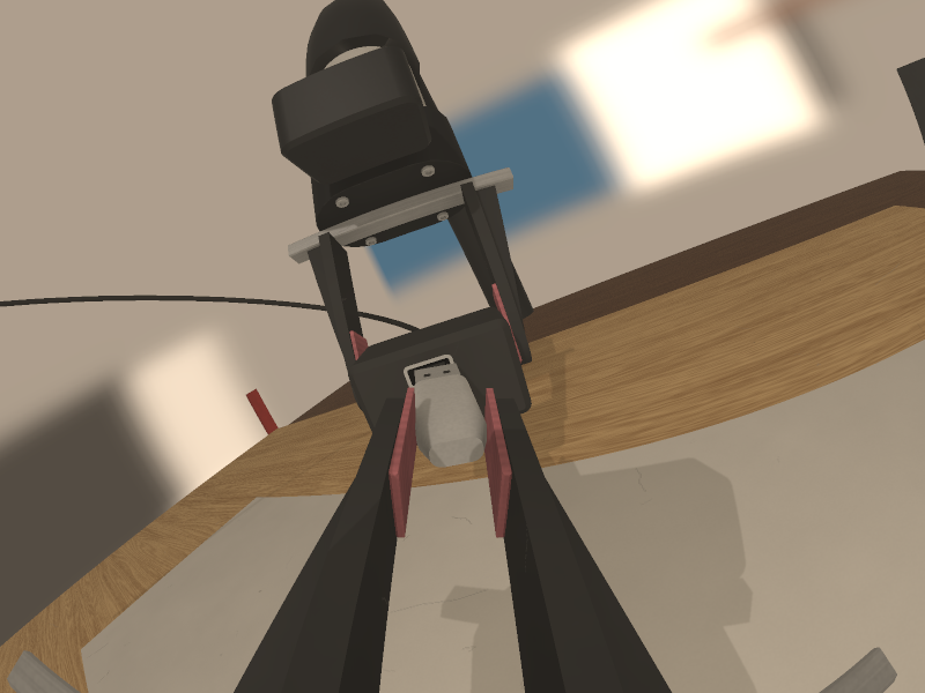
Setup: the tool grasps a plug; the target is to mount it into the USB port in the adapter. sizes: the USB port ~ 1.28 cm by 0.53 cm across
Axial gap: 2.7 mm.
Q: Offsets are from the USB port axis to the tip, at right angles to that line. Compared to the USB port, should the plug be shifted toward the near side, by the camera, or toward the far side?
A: Toward the far side, 1 mm.
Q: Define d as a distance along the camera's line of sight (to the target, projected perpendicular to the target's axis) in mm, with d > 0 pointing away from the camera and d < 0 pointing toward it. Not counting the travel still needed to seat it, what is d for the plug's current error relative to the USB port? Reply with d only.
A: -1
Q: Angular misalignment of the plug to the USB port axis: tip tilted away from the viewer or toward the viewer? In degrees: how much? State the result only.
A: Toward, 1.7°
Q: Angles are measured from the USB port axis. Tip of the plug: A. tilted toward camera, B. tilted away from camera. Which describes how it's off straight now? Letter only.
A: A
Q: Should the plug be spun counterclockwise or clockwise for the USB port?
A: Counterclockwise
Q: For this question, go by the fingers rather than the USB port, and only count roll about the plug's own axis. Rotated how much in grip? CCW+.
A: +8.5°
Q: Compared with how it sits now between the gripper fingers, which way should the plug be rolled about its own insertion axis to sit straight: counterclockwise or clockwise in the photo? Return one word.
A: clockwise
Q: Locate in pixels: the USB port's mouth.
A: [430, 372]
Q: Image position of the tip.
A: [436, 373]
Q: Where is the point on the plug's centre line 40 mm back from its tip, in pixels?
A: [455, 449]
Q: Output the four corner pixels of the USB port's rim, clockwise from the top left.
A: [406, 370], [448, 357], [453, 373], [412, 386]
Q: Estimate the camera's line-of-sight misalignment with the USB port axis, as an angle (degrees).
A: 18.2°
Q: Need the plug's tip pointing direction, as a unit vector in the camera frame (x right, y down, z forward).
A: [-0.15, -0.29, 0.94]
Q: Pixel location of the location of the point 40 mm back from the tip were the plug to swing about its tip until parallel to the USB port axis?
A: [427, 440]
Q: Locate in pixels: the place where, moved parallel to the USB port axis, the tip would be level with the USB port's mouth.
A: [436, 370]
